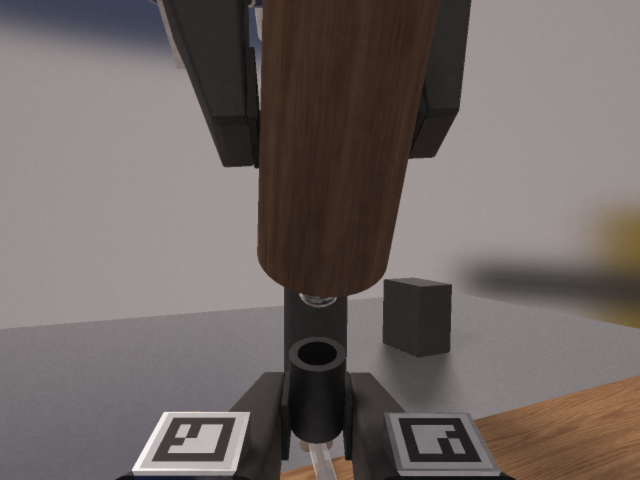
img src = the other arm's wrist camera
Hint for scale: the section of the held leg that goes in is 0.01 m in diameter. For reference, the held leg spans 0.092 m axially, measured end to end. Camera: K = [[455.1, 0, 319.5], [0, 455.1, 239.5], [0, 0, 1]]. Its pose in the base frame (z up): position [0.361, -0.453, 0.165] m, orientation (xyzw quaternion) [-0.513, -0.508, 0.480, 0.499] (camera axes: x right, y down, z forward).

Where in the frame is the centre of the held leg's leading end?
[318, 294]
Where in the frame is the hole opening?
[317, 353]
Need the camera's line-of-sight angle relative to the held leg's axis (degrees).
47
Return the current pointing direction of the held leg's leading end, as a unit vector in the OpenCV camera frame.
[-0.08, 0.80, 0.59]
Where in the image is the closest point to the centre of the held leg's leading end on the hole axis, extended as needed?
[317, 293]
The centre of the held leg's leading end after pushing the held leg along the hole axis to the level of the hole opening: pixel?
[317, 353]
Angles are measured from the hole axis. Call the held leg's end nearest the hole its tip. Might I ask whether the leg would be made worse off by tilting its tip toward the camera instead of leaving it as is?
No
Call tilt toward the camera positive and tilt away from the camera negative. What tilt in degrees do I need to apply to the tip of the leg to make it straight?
+14°
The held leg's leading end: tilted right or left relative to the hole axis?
Left
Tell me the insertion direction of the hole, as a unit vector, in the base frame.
[-0.33, 0.02, -0.94]
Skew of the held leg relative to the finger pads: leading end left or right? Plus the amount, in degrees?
4 degrees left
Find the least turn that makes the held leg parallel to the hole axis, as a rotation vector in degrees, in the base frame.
[4, -14, -2]
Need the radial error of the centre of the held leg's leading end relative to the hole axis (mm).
0.3
